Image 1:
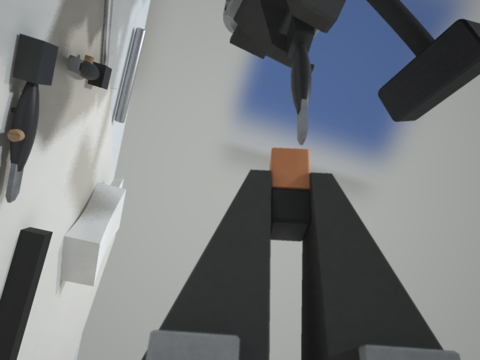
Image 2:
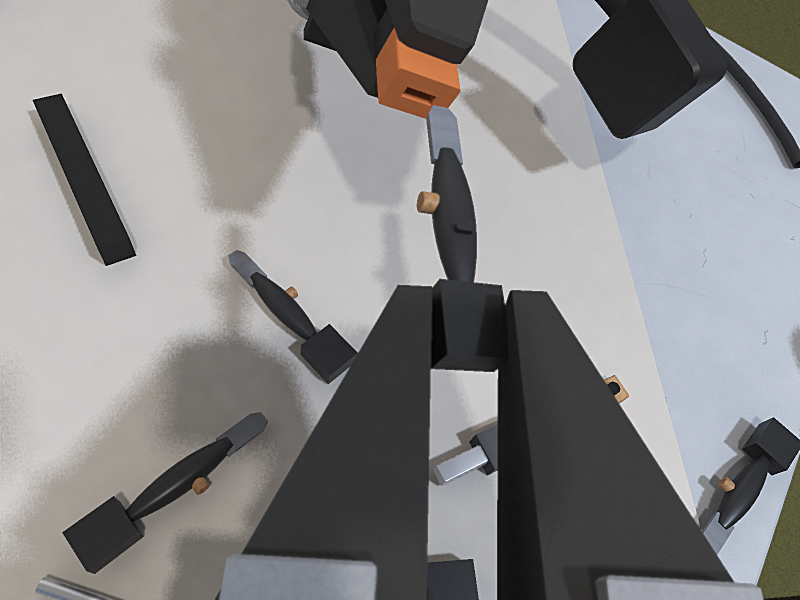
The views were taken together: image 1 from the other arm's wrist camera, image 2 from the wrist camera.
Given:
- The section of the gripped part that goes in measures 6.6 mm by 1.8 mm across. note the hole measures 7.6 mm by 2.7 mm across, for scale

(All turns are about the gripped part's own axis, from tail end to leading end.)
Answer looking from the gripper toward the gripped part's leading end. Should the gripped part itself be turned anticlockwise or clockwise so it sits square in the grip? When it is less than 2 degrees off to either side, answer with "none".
Anticlockwise

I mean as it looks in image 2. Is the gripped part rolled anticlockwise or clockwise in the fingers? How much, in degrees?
Clockwise, 19 degrees

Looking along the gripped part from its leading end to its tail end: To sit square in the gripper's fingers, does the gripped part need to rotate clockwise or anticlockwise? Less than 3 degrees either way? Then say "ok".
Clockwise
